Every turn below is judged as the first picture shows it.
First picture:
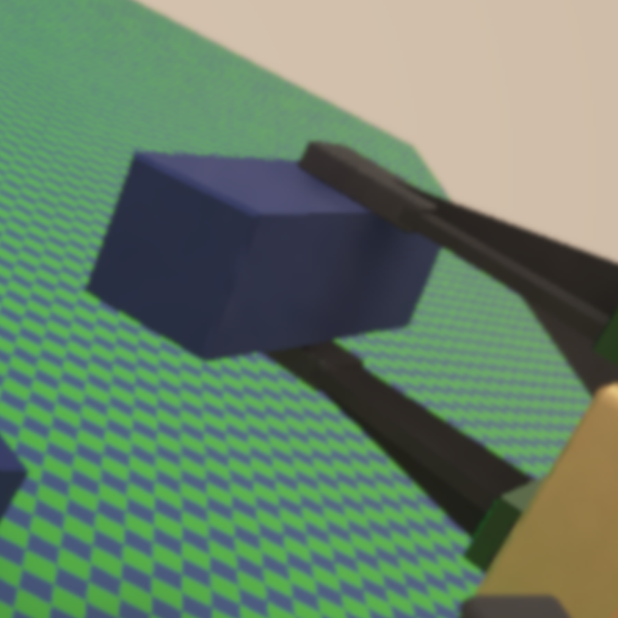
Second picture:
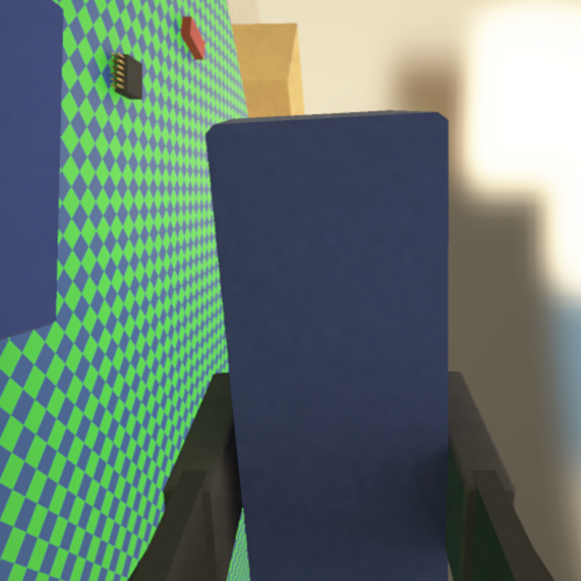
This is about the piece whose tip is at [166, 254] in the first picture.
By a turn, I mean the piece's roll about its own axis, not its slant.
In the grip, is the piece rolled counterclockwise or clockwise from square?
Counterclockwise
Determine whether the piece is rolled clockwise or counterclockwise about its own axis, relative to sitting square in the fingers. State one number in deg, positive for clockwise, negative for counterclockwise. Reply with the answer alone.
-6
